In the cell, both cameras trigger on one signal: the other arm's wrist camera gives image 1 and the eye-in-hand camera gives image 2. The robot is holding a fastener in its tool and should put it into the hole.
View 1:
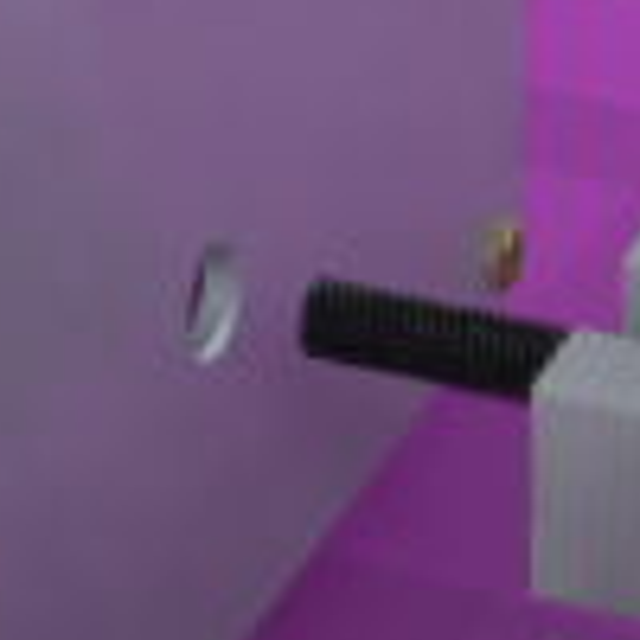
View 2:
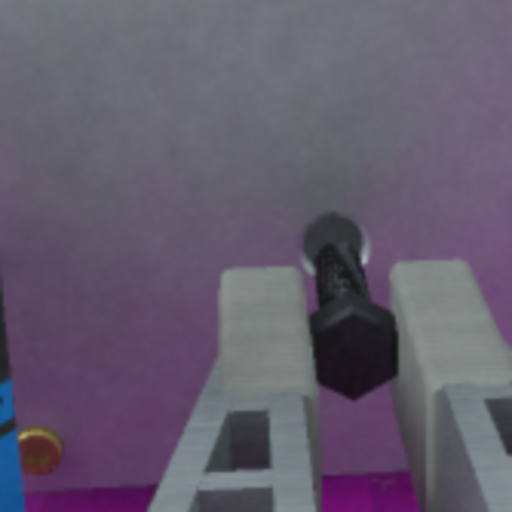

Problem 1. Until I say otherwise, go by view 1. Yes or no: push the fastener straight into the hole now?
Yes. It's lined up and straight, so guide it straight in.
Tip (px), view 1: (313, 315)
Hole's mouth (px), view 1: (215, 299)
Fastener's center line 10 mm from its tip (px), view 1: (473, 350)
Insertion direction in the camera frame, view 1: [-0.94, -0.22, 0.27]
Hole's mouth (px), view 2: (333, 247)
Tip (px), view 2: (337, 263)
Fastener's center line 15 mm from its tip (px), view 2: (346, 314)
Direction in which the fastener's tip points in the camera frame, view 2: [-0.12, -0.35, 0.93]
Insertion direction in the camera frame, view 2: [-0.12, -0.35, 0.93]
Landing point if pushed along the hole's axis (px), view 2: (333, 244)
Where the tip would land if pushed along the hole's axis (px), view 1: (215, 295)
